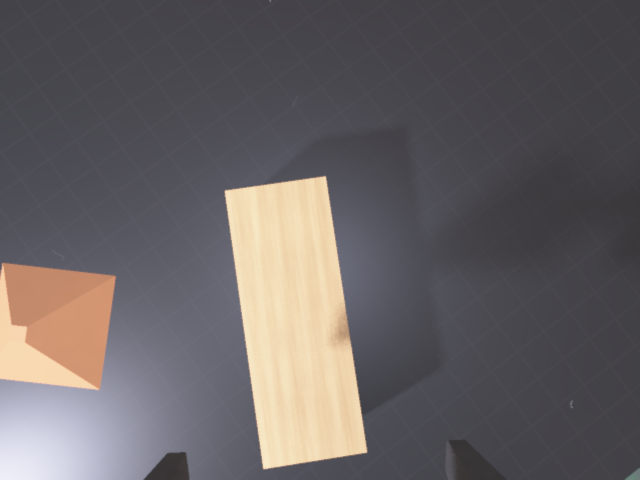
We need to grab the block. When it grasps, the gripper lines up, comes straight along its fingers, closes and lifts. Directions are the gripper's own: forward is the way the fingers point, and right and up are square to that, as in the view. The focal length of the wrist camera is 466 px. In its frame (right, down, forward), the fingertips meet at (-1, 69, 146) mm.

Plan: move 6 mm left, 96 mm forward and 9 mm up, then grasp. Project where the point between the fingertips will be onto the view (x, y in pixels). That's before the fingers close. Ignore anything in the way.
(300, 303)

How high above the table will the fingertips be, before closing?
7 mm

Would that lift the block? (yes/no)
yes

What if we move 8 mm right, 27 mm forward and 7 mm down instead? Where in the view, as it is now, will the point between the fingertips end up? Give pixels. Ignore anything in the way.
(336, 419)

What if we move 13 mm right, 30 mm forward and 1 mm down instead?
(349, 401)

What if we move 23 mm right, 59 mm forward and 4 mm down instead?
(367, 364)

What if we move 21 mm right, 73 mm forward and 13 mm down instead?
(358, 365)

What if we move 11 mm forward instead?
(316, 435)

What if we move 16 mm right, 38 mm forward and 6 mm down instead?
(356, 397)
